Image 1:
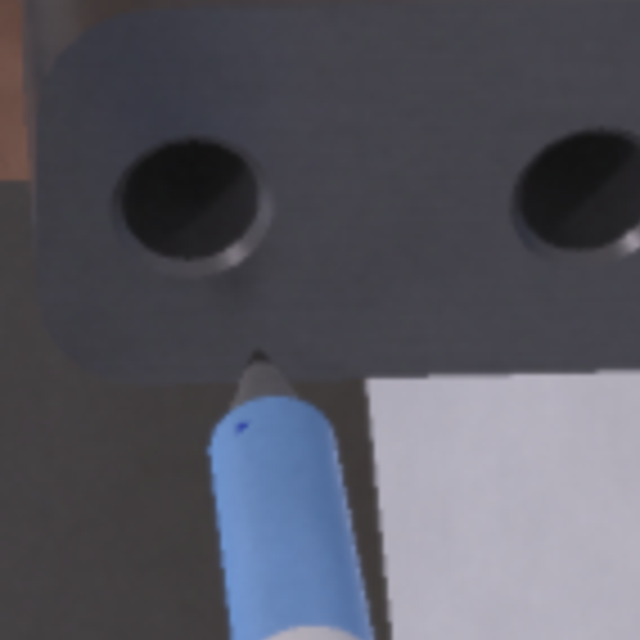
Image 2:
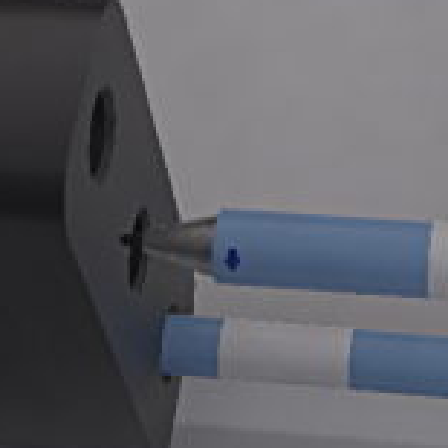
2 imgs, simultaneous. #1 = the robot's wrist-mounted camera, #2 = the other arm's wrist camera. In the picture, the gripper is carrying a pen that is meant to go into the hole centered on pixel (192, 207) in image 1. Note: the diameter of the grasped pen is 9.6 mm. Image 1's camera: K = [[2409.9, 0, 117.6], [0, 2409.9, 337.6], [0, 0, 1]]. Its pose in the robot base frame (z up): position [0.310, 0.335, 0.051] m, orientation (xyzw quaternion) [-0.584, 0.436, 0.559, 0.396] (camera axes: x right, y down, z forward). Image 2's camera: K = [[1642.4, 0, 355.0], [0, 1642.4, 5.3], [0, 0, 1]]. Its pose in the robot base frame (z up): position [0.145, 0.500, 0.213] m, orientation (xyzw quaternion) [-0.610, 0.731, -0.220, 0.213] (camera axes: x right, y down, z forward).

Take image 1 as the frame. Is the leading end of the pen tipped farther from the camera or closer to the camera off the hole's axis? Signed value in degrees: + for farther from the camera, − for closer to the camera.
0

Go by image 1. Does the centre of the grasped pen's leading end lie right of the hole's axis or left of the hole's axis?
right

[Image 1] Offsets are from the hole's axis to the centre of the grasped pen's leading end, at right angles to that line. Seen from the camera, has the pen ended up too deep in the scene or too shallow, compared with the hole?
Too deep

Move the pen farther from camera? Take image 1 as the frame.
No
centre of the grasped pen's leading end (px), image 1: (257, 354)
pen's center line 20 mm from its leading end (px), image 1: (281, 503)
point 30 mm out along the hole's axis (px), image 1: (231, 425)
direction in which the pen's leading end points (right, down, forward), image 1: [-0.04, -0.55, 0.83]
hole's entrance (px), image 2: (102, 136)
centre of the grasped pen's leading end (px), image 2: (120, 239)
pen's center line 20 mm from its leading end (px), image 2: (274, 249)
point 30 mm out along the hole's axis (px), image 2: (332, 152)
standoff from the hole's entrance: 0.0038 m
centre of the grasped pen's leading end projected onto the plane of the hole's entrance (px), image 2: (91, 237)
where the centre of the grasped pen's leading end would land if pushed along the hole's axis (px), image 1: (252, 328)
